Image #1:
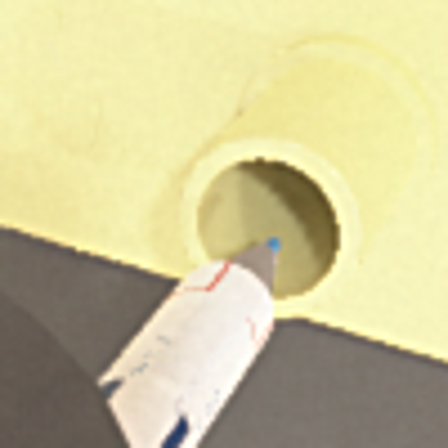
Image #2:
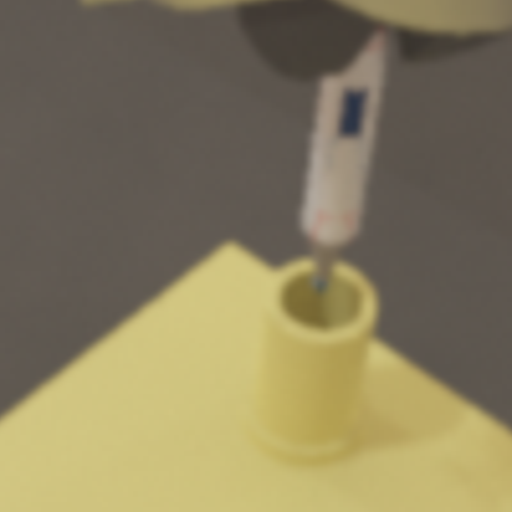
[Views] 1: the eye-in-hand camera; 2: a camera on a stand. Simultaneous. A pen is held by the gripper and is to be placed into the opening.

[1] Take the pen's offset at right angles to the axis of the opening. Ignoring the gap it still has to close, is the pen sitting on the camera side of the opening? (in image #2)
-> No
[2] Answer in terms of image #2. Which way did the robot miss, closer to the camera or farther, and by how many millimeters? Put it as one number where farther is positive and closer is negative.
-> +1.3 mm
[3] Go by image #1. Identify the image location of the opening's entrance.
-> [268, 230]
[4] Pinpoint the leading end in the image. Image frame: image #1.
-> [275, 241]
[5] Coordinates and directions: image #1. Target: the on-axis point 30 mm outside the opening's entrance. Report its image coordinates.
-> [179, 347]
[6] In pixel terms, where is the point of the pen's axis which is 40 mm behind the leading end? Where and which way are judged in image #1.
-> [152, 407]
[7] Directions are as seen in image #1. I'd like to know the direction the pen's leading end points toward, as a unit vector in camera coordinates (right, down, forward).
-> [0.20, -0.50, 0.84]
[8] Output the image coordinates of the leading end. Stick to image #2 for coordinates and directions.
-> [320, 293]
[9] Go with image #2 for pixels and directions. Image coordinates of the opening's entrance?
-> [321, 299]
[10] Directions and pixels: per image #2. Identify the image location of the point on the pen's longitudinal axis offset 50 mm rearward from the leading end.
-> [350, 94]
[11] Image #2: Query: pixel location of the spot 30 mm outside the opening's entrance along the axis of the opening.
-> [339, 183]
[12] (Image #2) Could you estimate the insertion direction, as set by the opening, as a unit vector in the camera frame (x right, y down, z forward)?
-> [-0.02, 0.66, 0.75]
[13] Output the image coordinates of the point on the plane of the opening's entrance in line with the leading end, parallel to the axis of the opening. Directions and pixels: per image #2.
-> [320, 294]
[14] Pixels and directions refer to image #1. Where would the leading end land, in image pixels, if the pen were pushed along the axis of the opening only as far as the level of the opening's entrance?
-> [276, 241]
